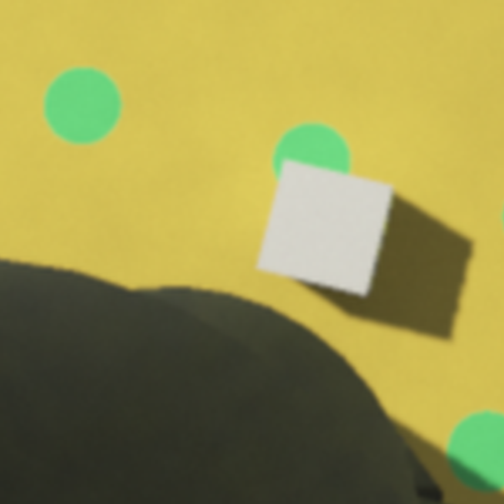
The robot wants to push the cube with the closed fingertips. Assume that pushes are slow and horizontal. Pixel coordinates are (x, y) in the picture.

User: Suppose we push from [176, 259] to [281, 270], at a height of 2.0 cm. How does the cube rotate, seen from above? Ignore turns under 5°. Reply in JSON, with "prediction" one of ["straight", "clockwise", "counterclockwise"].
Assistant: {"prediction": "counterclockwise"}
